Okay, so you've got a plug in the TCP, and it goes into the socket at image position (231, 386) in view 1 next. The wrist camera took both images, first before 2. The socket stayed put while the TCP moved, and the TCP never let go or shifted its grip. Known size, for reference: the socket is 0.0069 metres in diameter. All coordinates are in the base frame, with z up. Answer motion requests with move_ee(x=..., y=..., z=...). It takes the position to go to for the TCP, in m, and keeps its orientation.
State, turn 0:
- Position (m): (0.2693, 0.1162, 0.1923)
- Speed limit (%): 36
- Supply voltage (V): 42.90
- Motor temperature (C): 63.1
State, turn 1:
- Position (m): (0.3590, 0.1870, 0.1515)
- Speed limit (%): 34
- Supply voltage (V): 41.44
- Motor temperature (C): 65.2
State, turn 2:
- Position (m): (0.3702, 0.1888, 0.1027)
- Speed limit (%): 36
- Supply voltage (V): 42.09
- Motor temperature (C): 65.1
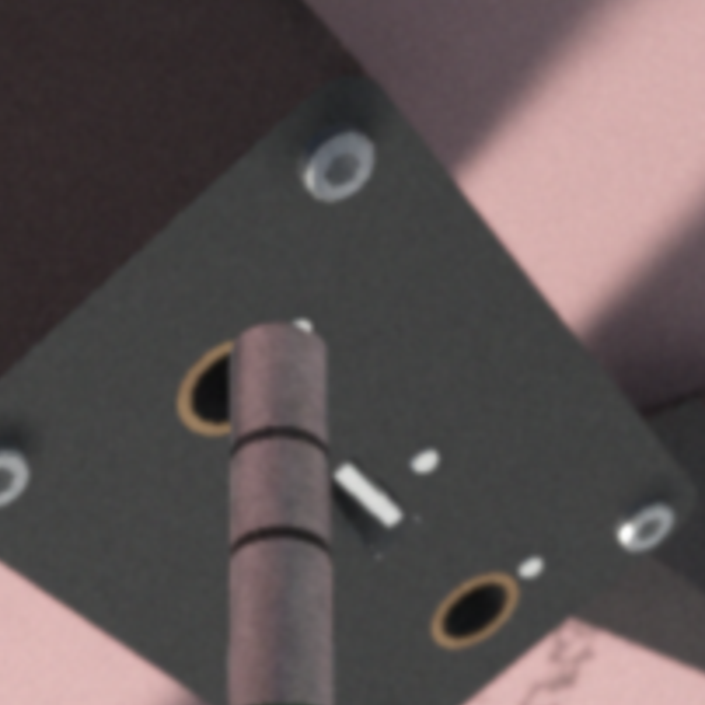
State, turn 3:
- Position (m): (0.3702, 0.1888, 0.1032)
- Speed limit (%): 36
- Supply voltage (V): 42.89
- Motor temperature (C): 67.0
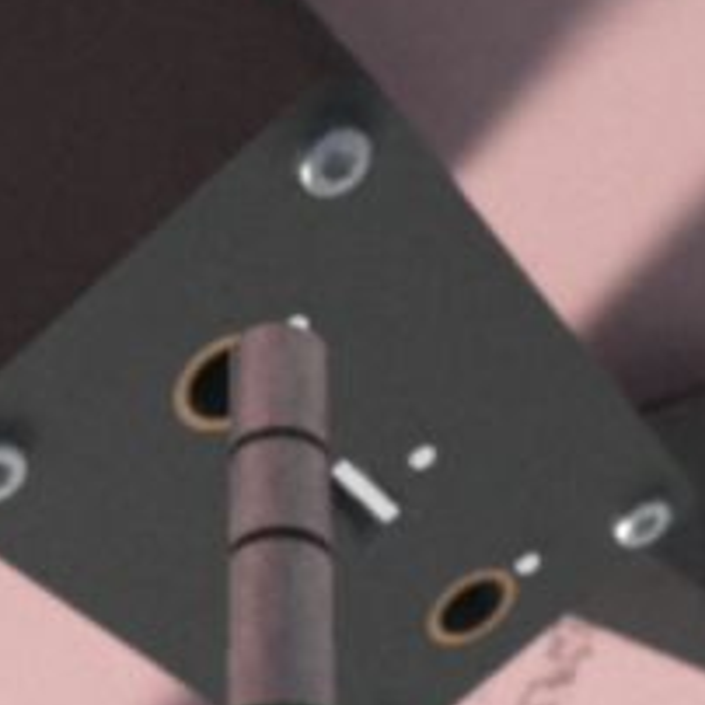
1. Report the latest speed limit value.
36%
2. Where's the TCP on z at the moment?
0.1032 m
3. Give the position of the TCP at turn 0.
(0.2693, 0.1162, 0.1923)
